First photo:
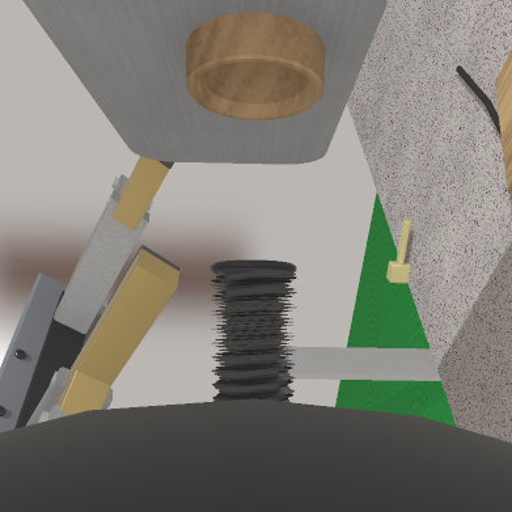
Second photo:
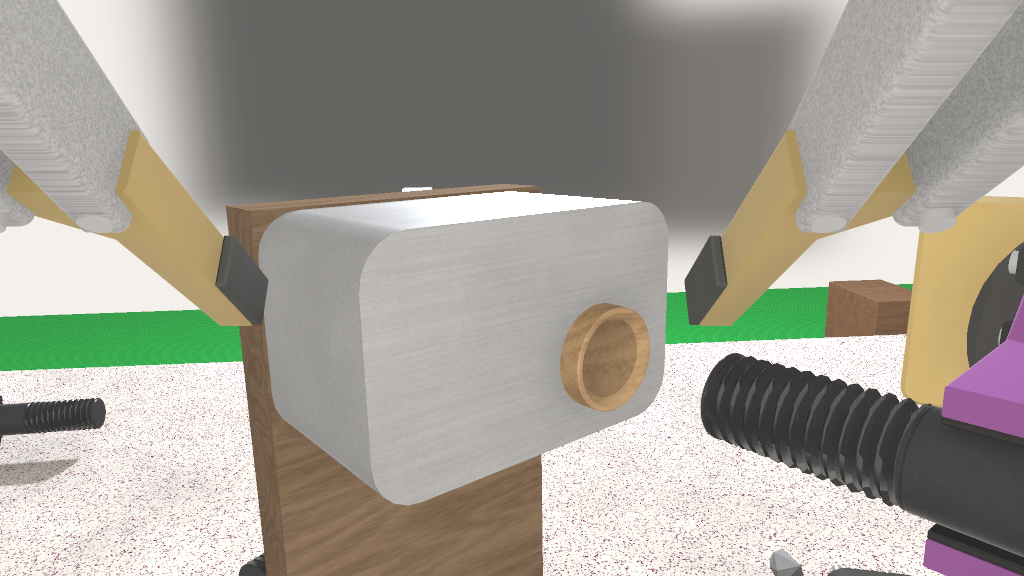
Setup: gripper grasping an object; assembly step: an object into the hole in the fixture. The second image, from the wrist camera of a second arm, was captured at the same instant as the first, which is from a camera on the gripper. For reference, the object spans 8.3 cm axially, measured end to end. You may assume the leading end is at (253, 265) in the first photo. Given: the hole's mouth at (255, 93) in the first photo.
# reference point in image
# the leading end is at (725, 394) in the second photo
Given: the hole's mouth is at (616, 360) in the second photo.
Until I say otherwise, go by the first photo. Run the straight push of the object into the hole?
Yes. It's lined up and straight, so push it straight in.
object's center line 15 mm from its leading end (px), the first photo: (253, 335)
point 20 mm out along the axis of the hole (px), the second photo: (680, 380)
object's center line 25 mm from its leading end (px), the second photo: (837, 431)
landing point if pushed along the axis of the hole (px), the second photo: (615, 360)
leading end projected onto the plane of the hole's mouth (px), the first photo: (255, 93)
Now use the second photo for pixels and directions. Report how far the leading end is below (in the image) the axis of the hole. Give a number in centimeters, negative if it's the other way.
0.01
